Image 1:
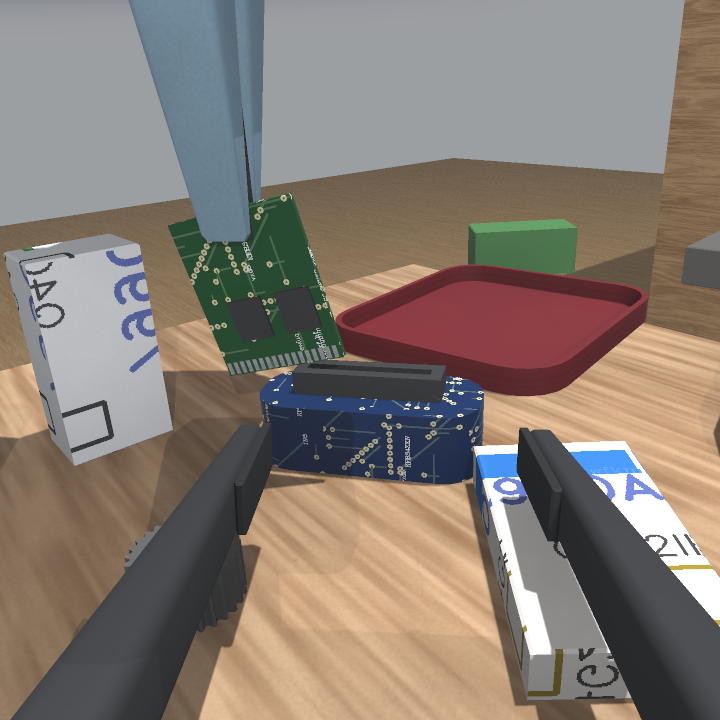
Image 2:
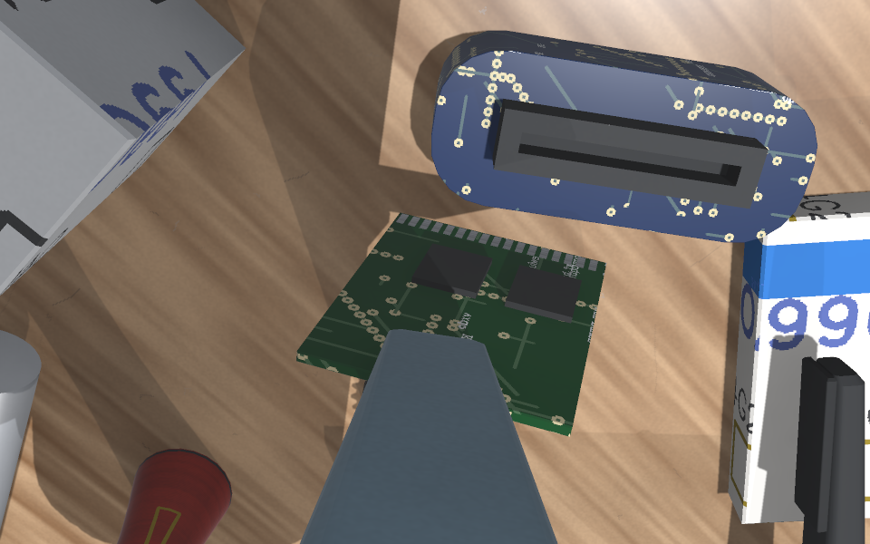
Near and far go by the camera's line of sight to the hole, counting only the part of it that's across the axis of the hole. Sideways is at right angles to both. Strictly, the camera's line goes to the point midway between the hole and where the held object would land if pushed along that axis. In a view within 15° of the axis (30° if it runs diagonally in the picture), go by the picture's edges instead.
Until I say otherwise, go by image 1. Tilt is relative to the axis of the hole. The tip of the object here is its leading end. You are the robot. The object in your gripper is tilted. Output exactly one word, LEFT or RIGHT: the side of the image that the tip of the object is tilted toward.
RIGHT
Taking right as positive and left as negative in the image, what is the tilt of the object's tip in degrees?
13.8°
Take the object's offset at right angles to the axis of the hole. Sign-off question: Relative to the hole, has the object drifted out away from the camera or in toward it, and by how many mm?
In toward the camera, 8 mm
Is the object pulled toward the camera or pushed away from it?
pulled
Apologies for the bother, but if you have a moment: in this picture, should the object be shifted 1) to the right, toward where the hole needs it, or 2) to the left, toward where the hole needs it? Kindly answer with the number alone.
1
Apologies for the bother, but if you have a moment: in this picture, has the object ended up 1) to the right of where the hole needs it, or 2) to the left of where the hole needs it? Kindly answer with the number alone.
2
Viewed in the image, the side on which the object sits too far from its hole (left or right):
Left
